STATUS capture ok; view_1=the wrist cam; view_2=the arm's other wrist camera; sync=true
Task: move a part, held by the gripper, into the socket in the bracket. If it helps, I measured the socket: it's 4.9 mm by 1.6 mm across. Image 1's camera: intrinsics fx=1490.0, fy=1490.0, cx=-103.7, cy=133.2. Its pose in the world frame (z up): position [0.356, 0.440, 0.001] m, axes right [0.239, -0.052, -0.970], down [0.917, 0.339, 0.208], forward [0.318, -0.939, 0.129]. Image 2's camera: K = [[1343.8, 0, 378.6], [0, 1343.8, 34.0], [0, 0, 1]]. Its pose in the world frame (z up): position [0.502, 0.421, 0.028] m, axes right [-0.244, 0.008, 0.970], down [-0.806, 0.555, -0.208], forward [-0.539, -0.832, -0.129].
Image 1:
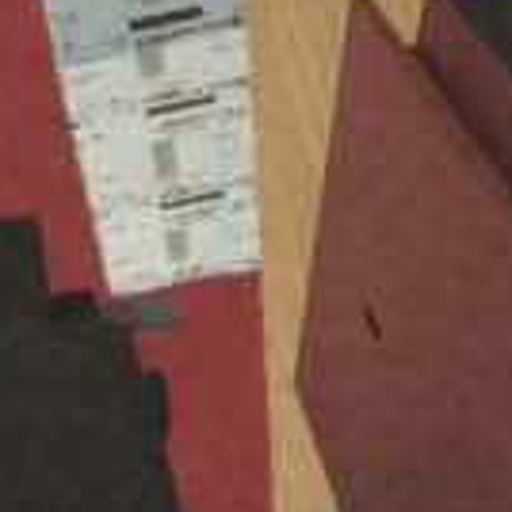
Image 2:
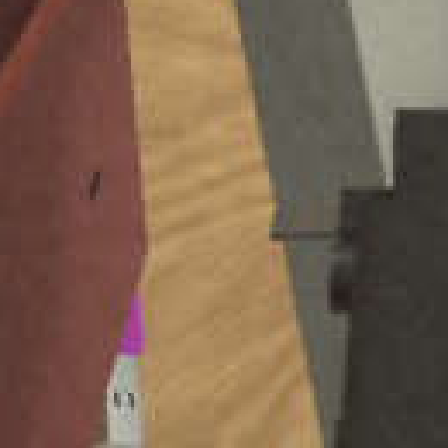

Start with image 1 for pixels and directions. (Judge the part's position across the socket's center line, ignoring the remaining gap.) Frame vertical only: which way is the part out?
Toward the top
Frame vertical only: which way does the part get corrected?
Toward the bottom
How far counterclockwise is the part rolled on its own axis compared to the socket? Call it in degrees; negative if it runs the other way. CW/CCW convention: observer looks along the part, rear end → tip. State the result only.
+6
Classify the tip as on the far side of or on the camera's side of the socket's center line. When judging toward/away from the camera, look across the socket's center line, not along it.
camera's side
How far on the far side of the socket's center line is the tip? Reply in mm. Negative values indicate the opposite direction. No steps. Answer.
-4
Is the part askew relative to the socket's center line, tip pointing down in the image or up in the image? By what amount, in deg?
6 degrees up
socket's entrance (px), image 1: [372, 322]
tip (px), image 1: [178, 311]
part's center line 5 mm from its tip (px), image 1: [121, 316]
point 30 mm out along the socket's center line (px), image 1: [37, 318]
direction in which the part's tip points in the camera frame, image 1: [0.99, -0.10, -0.05]
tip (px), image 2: [272, 225]
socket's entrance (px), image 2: [94, 186]
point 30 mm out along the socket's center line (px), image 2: [394, 190]
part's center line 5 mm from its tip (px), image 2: [322, 221]
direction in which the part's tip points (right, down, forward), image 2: [-0.99, 0.08, 0.10]
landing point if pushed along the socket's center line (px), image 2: [91, 222]
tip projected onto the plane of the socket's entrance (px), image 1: [384, 313]
